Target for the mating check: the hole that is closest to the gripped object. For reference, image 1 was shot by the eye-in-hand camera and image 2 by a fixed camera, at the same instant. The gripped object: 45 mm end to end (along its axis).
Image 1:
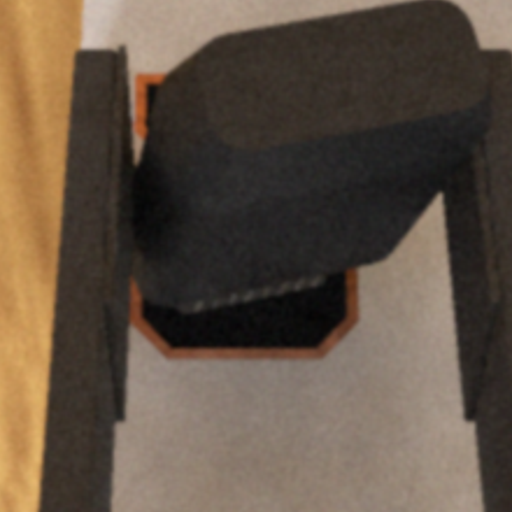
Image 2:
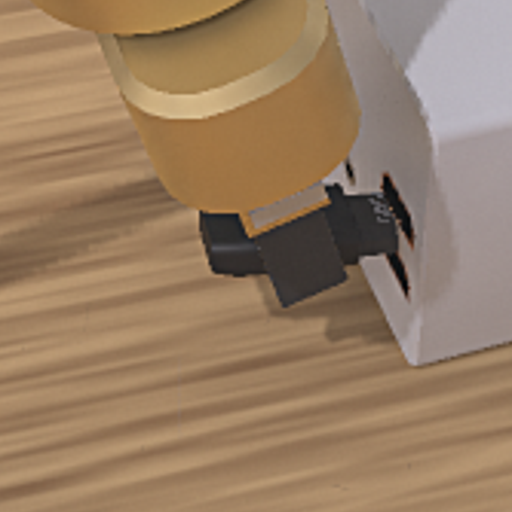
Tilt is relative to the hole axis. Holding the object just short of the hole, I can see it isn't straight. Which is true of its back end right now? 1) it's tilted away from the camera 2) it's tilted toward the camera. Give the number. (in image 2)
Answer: 1
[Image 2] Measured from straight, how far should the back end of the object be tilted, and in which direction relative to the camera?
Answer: 4°, toward the camera
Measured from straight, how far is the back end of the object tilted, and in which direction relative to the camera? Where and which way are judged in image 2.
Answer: 4°, away from the camera
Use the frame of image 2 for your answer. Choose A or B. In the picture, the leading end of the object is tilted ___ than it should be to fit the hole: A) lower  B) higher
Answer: A
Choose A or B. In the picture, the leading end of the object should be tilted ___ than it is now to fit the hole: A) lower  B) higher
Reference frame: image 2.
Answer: B
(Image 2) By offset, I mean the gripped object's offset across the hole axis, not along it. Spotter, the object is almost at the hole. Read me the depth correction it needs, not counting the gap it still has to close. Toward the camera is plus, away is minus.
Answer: +2.9 mm
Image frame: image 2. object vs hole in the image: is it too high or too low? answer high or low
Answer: low
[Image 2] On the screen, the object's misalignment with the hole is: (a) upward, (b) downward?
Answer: (b) downward
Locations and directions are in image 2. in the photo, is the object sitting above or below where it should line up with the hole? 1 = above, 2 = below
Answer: 2
